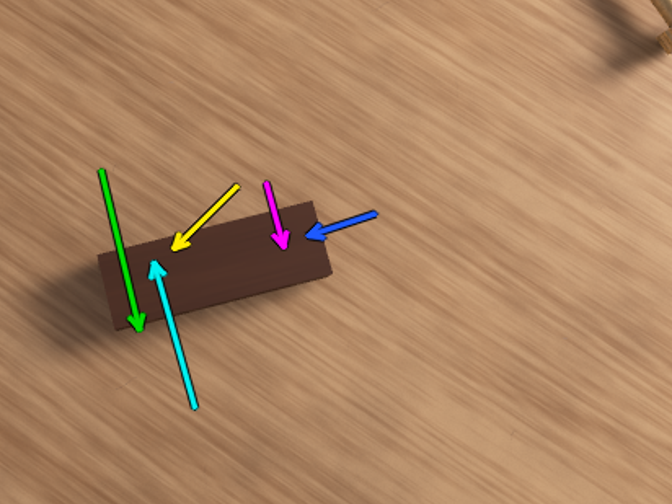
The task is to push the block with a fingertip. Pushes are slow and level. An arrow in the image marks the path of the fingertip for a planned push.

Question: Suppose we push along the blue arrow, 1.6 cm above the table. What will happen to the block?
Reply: It slides along with almost no turn.
